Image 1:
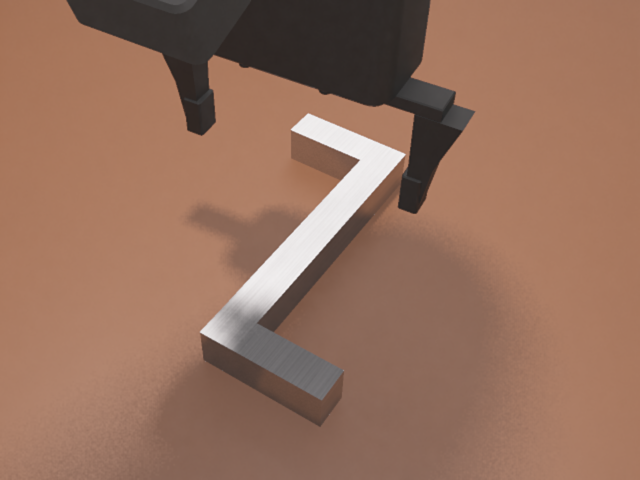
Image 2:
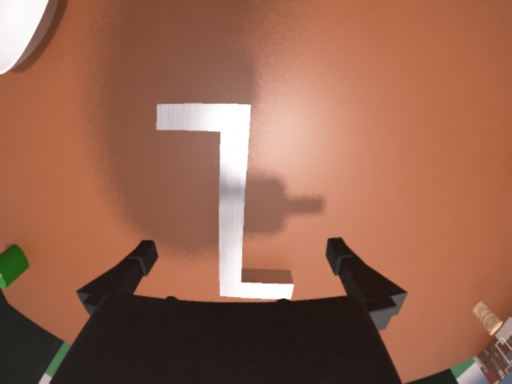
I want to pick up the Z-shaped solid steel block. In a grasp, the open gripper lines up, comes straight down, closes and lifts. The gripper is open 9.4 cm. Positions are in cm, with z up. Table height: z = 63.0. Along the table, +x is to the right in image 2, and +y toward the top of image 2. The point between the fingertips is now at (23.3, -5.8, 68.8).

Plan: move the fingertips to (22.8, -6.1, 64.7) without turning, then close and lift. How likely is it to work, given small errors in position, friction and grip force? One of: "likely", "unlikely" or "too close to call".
too close to call

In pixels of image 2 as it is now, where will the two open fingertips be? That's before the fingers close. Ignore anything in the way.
(170, 222) and (302, 220)

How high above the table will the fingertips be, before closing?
1.7 cm

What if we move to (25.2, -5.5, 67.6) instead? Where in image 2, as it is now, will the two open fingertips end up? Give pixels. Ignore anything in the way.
(192, 235) and (350, 230)

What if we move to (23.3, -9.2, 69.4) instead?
(165, 299) and (319, 298)
